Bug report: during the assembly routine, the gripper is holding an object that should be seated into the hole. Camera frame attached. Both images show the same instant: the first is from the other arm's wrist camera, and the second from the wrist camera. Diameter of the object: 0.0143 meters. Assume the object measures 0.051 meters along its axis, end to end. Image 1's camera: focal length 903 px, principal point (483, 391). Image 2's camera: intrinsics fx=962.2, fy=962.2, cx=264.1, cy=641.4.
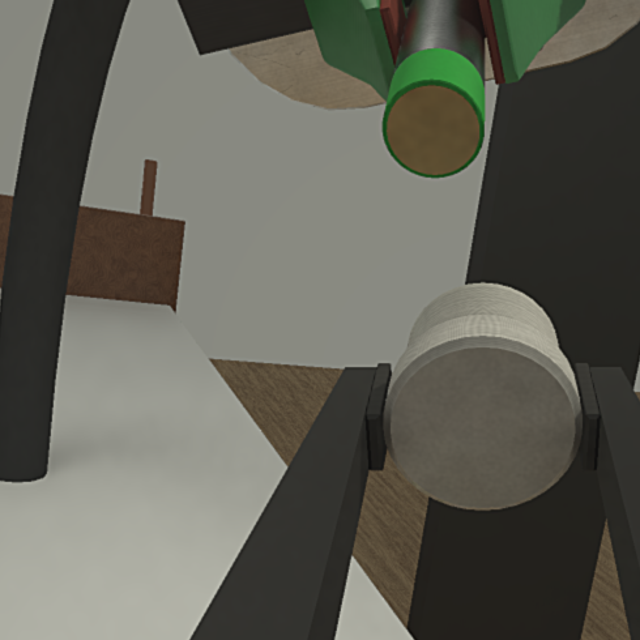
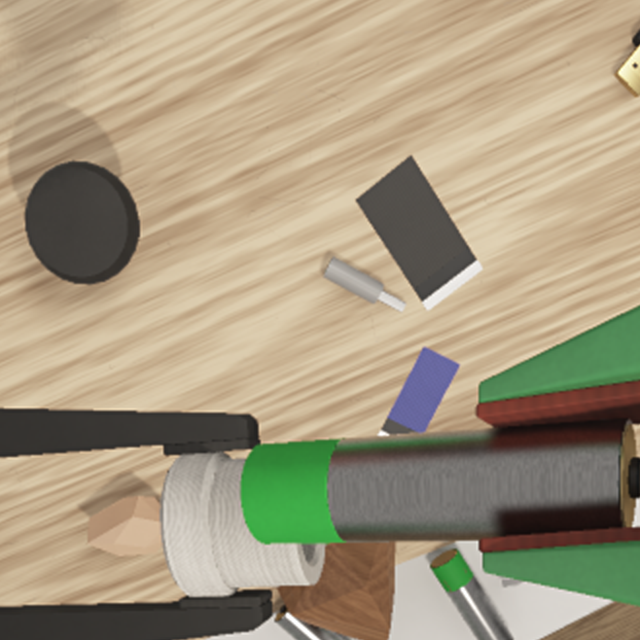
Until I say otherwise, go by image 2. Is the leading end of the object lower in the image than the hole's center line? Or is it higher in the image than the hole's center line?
higher
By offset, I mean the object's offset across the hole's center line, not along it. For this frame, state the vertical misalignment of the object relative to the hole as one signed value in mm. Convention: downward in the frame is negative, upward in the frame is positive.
+4 mm
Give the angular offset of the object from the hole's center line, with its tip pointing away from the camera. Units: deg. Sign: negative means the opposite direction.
11
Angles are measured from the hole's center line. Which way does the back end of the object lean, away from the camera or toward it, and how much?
Toward the camera, 11 degrees.
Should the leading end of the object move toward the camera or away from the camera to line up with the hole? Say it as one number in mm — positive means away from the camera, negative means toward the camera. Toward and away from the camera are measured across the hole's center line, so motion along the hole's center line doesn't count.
34
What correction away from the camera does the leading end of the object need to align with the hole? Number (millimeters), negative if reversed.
34
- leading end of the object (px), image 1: (433, 131)
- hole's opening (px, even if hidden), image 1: (482, 354)
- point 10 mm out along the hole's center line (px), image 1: (482, 328)
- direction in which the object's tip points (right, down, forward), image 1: [0.00, 0.62, -0.78]
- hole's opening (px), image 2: (310, 519)
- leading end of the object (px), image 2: (262, 494)
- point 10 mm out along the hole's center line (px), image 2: (366, 516)
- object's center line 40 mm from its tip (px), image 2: (545, 482)
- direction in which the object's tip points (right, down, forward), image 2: [-0.88, -0.03, 0.47]
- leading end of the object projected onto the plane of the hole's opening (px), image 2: (253, 495)
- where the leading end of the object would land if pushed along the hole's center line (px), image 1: (432, 133)
